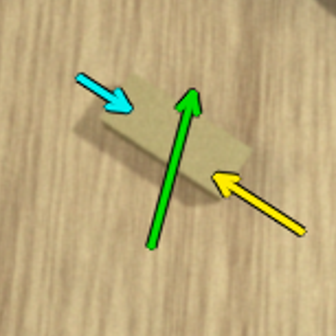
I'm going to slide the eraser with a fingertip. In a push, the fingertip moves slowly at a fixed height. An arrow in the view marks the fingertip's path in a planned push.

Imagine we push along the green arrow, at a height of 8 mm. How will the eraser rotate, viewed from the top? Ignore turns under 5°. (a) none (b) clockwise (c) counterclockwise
c
